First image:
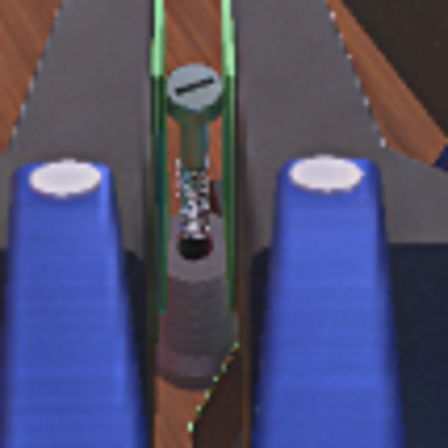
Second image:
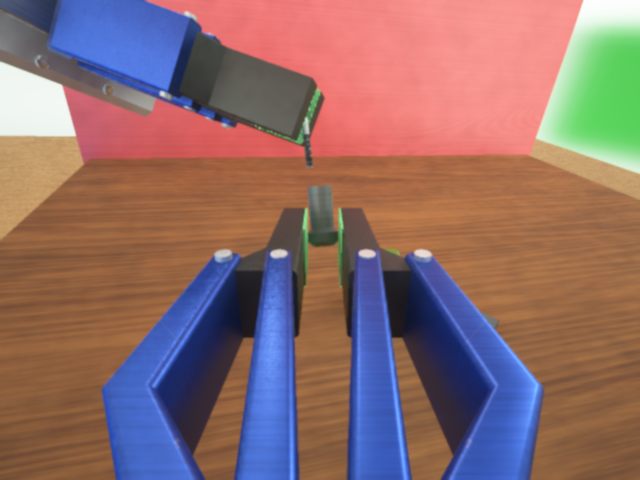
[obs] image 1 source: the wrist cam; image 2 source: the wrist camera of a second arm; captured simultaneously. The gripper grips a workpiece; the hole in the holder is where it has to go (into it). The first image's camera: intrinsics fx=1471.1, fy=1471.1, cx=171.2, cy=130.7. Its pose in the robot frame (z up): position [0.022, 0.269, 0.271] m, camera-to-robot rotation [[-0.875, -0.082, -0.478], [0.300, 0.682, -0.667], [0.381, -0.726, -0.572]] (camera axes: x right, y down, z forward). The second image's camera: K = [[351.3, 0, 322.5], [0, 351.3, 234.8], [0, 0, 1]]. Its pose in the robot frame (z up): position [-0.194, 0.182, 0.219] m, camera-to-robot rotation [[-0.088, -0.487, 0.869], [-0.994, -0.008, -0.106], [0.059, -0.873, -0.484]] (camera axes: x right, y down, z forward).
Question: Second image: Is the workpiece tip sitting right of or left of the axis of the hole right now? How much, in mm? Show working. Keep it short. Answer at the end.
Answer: Tip at (310, 167), hole at (319, 186)
Gap along the axis ≈ 8.2 mm
Pushed straight in, it lands at (311, 187)
Its miss has a component of 7.9 px left
Scale that way ≈ 2.46 px/mm
Offset = 7.9 / 2.46 = 3.2 mm
=> Left, 3.2 mm
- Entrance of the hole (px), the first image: (194, 245)
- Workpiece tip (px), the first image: (192, 227)
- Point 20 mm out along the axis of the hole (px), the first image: (192, 134)
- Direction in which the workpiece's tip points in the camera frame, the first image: [0.01, 0.59, 0.81]
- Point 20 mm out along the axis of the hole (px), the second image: (315, 136)
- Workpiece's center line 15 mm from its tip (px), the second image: (305, 130)
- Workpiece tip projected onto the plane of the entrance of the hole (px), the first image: (193, 270)
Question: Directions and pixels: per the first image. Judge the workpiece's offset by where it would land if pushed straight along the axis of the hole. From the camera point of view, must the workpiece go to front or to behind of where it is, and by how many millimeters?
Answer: To behind, 3.3 mm
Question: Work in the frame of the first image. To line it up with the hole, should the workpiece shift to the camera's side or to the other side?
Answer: the other side
